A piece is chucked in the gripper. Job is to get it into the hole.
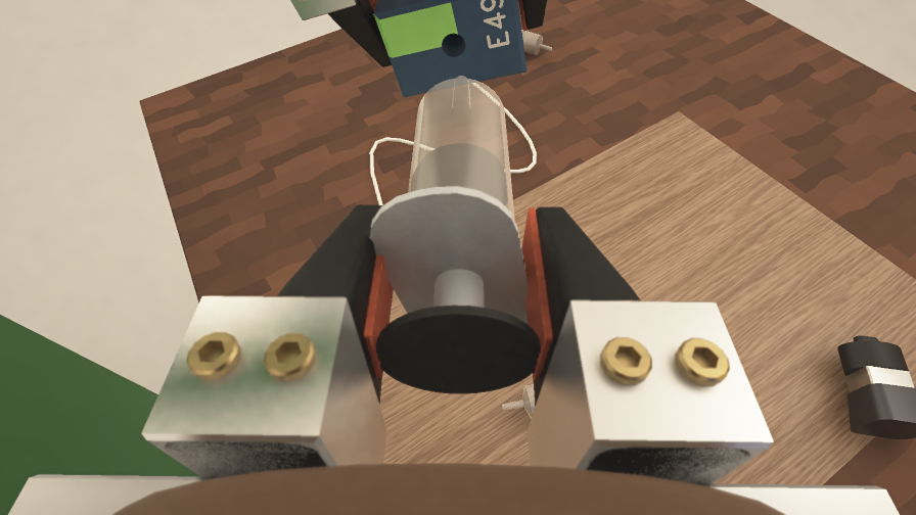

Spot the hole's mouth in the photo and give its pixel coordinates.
[453, 45]
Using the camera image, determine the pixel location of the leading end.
[461, 82]
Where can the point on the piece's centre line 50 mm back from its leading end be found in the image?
[460, 208]
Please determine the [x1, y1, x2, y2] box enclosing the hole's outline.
[441, 33, 465, 57]
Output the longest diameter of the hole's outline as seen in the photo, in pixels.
24 px
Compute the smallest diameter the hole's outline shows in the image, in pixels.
24 px
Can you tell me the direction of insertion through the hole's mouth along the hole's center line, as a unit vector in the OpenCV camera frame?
[0.01, -0.77, 0.64]
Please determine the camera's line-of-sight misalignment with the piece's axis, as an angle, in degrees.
29°
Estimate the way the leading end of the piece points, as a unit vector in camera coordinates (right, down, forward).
[0.01, -0.77, 0.64]
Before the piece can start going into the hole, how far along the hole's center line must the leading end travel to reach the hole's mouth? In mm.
26 mm
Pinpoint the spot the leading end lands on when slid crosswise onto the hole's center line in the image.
[452, 88]
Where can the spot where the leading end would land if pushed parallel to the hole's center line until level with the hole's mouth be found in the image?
[462, 39]
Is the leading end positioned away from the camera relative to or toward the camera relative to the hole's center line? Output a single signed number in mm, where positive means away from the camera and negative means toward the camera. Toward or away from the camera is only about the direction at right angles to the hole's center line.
-2
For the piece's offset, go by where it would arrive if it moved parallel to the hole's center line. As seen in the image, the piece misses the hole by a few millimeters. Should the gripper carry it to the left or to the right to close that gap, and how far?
To the left, 3 mm
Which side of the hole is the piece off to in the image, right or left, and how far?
Right, 3 mm
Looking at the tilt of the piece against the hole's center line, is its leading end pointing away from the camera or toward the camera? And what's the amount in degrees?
0°
